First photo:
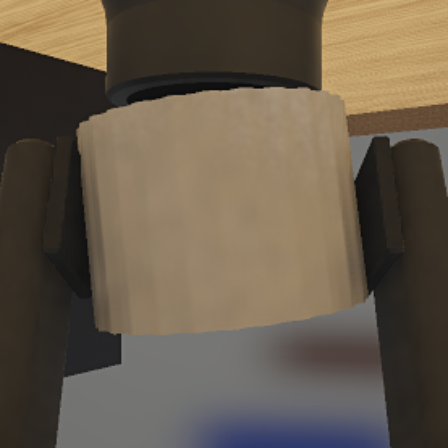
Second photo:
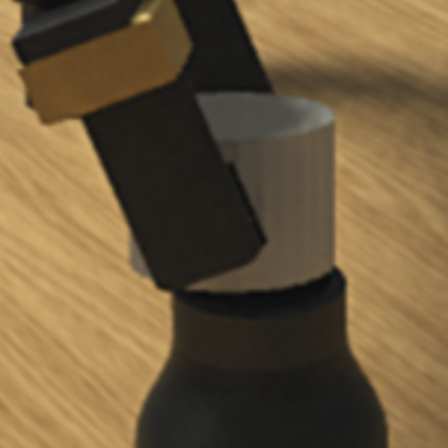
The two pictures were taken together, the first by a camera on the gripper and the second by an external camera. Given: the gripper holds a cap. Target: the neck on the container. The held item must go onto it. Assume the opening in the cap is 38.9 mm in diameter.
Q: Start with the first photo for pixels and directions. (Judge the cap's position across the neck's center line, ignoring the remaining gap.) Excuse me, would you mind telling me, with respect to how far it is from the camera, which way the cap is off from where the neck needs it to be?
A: Too near the camera
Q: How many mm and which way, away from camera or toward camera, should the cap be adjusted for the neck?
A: 6 mm away from the camera.
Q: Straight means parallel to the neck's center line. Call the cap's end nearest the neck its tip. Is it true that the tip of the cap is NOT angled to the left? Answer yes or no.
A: no
